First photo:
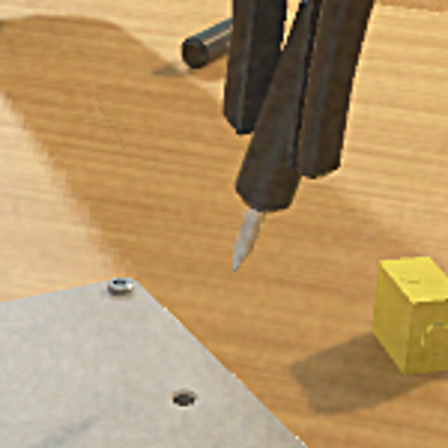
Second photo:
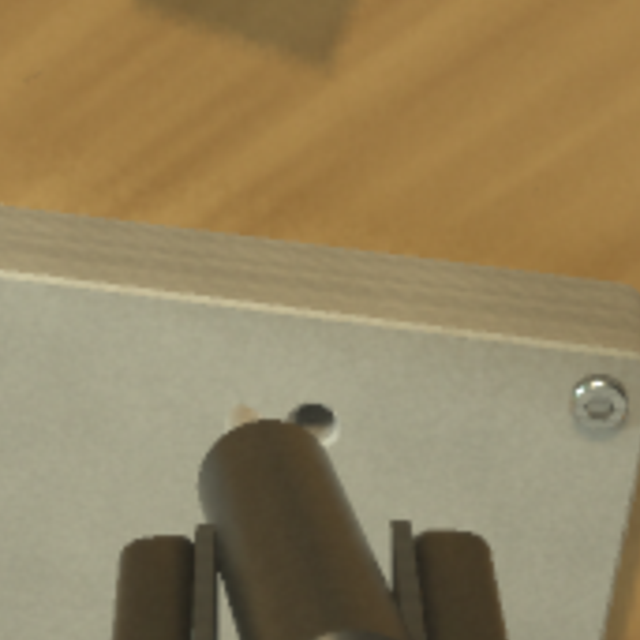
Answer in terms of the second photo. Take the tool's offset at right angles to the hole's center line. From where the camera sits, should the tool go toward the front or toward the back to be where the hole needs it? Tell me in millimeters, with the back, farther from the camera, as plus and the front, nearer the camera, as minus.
+13.8 mm
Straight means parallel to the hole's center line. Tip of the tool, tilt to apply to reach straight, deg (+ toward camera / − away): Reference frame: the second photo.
12°
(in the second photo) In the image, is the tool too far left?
Yes
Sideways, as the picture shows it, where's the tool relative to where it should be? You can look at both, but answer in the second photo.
Too far left
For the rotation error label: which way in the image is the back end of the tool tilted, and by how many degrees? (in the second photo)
Right, 12°
